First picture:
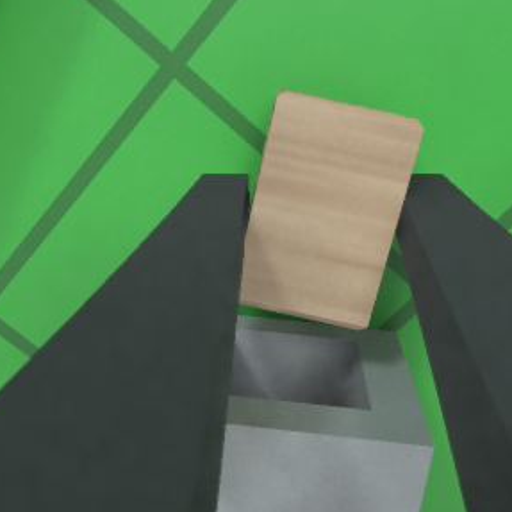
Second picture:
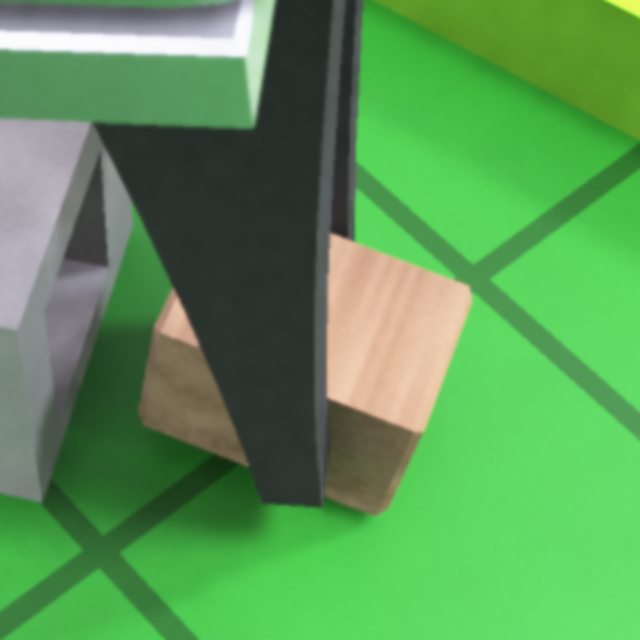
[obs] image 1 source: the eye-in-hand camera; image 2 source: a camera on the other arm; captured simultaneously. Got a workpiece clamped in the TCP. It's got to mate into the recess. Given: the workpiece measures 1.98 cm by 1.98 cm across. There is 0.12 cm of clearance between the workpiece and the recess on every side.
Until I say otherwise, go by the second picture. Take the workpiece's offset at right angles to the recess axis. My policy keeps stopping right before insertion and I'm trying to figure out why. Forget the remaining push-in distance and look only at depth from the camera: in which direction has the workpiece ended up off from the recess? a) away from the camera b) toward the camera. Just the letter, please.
a
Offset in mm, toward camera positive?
-1.9 mm
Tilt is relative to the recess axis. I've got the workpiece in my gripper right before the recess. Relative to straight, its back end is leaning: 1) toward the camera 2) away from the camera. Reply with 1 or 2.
2
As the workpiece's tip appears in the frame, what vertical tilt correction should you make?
Tip tilted down
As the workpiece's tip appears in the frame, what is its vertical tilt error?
Tip tilted up
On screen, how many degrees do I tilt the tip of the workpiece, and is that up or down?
10°, down
